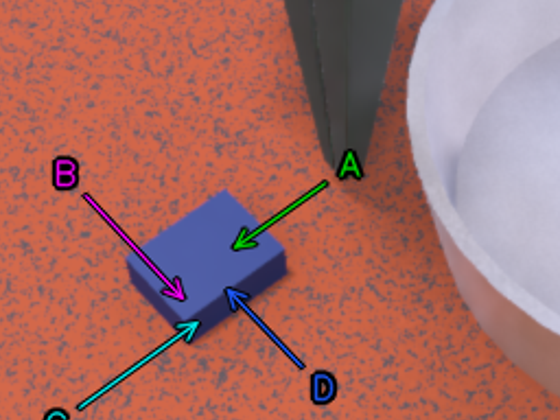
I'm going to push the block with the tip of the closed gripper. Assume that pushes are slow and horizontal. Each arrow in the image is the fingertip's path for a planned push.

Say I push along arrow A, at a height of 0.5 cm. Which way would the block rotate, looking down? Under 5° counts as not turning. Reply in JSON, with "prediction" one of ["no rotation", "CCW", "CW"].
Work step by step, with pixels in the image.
The push goes from (325, 183) to (235, 247).
In the image, it goes mostly left.
The center of mass is at (207, 266).
The push's line passes through the center of mass.
Pushing left, through the center of mass, slides it with almost no turn.
Answer: {"prediction": "no rotation"}
